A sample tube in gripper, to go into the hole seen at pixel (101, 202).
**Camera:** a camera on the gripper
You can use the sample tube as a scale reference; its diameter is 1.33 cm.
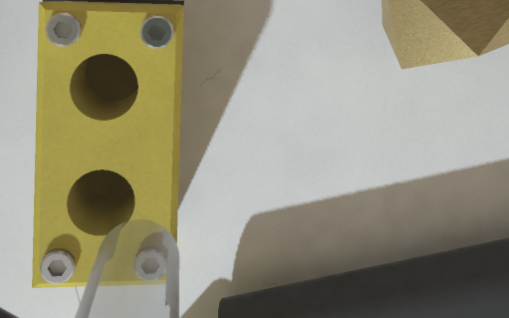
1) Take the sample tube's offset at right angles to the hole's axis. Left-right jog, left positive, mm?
8.8 mm

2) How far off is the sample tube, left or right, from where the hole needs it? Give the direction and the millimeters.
8.8 mm right

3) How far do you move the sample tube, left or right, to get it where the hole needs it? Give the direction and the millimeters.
8.8 mm left

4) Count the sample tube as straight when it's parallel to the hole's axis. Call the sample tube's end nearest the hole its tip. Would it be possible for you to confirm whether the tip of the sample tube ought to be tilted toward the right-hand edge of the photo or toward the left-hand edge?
It ought to be tilted toward the left-hand edge.

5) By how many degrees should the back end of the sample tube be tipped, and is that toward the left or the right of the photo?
1.6°, toward the right.
